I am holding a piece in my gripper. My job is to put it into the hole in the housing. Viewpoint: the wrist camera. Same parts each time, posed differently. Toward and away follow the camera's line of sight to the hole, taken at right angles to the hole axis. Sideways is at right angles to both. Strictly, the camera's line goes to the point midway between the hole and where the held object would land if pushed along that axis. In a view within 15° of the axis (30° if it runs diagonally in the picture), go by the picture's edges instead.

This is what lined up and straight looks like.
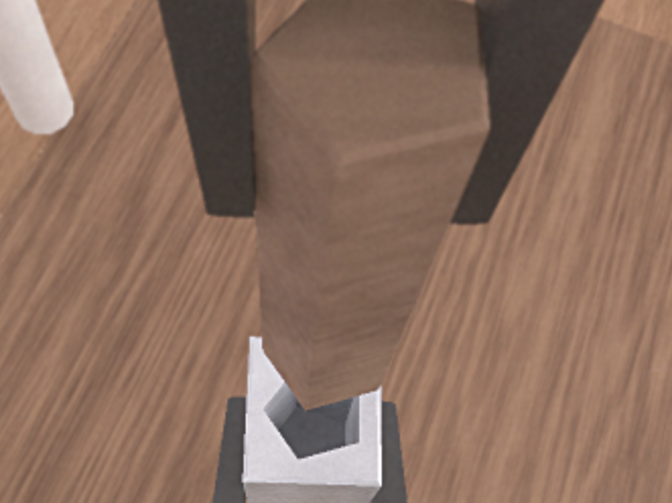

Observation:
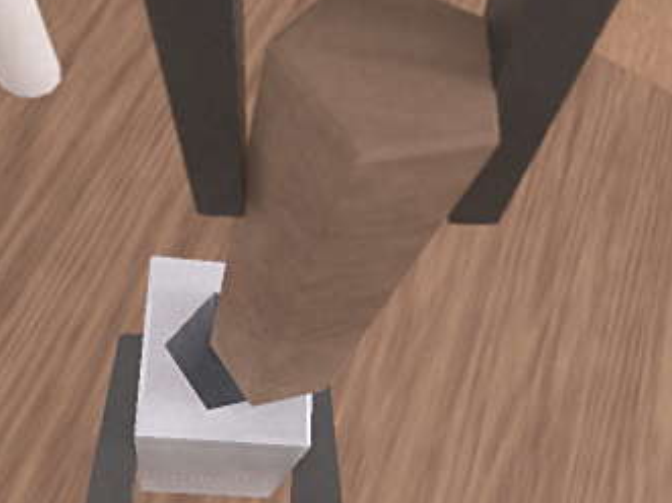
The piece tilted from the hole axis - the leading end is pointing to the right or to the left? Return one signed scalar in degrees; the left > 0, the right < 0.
0
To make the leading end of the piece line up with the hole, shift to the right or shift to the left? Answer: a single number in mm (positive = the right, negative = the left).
-8.9
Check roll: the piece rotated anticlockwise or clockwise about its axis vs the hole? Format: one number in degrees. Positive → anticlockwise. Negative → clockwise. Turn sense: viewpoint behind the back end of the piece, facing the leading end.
-1
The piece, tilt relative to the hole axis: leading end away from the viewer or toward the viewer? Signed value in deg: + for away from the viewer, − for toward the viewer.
0
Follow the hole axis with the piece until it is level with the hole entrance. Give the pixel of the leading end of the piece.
(272, 354)

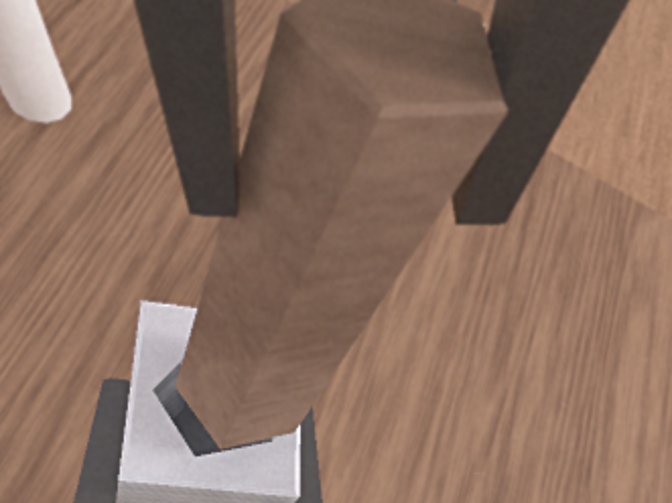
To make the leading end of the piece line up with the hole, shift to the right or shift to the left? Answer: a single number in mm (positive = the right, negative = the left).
-3.6
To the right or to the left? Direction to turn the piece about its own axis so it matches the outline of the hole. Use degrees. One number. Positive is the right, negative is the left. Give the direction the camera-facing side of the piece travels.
-2
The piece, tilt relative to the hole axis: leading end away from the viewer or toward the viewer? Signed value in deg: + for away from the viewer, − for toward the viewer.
-4
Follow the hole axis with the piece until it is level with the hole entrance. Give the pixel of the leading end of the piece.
(237, 402)

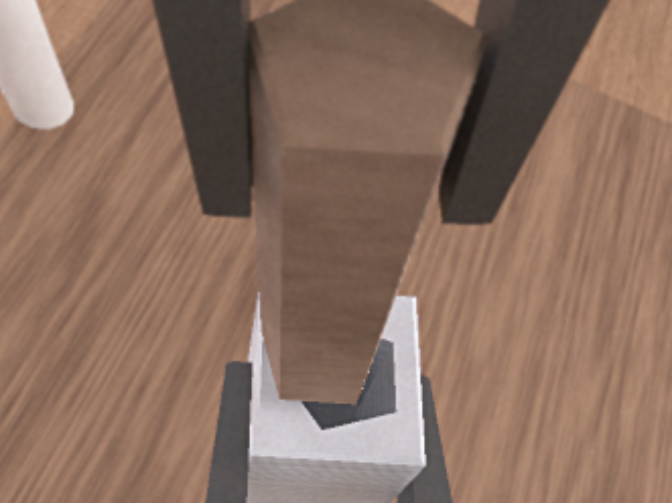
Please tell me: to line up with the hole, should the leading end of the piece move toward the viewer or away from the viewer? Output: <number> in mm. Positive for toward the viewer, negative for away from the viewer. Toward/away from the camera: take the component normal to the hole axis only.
0.9
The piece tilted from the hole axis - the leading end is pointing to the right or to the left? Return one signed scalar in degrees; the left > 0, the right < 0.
-3
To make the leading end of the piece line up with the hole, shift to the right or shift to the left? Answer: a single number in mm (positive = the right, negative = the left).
6.2
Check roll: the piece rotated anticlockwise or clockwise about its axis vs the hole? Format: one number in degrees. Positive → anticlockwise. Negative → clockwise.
-20
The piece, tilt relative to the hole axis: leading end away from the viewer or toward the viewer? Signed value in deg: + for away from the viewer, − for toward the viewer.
7
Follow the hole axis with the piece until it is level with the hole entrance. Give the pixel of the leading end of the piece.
(318, 359)

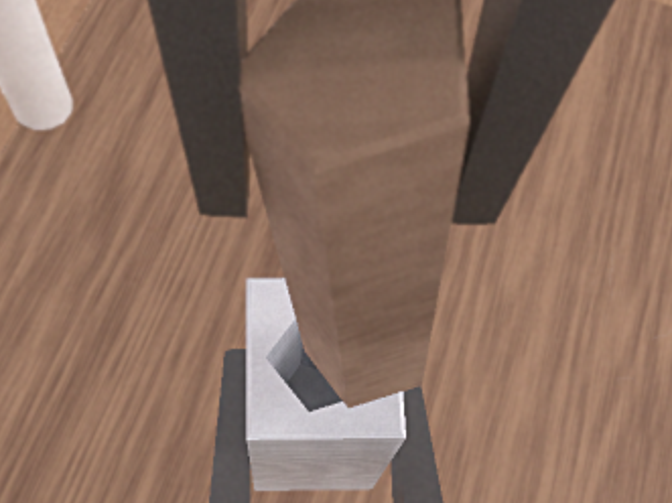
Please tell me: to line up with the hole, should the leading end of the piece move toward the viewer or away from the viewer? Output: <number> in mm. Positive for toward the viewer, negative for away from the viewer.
-2.6
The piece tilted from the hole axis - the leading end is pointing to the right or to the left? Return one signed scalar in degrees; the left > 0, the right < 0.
-7
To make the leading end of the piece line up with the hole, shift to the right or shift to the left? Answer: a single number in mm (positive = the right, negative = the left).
-9.3
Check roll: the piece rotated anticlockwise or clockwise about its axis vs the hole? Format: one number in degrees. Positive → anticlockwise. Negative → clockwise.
-3
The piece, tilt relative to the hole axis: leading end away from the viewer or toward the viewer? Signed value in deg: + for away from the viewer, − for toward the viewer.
3
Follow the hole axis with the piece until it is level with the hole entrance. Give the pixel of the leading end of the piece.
(360, 375)

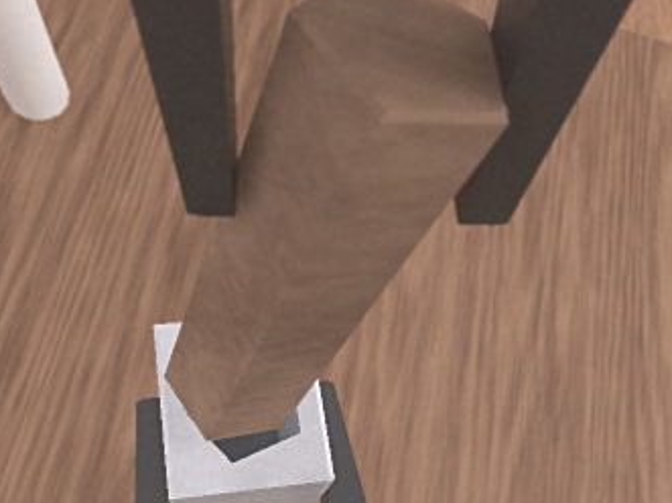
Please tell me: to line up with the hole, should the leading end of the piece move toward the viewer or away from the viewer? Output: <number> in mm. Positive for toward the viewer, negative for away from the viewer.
-1.7
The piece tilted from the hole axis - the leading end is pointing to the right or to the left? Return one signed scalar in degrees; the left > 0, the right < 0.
11
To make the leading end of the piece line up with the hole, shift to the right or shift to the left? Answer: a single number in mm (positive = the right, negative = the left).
3.9
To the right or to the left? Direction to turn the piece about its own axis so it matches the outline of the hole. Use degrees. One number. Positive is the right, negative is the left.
10
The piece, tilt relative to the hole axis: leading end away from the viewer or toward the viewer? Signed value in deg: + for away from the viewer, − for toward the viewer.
-9
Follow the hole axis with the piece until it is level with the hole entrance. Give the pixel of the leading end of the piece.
(227, 407)

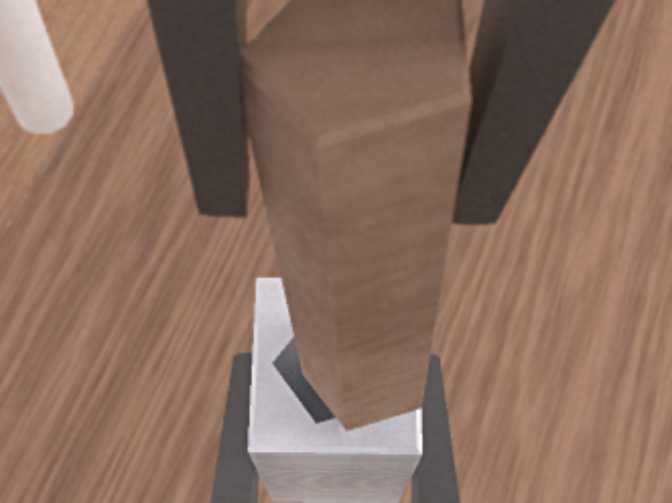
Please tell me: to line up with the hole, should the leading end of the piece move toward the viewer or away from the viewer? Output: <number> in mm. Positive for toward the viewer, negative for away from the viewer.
-3.2
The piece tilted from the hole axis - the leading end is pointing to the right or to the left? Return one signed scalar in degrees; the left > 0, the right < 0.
-3
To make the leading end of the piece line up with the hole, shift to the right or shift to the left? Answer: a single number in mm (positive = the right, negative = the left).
-6.7
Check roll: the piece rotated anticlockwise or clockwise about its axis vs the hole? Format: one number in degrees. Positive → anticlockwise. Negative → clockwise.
0
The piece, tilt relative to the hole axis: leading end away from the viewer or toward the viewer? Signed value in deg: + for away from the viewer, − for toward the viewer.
-4
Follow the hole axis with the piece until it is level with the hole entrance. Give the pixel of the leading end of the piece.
(366, 378)
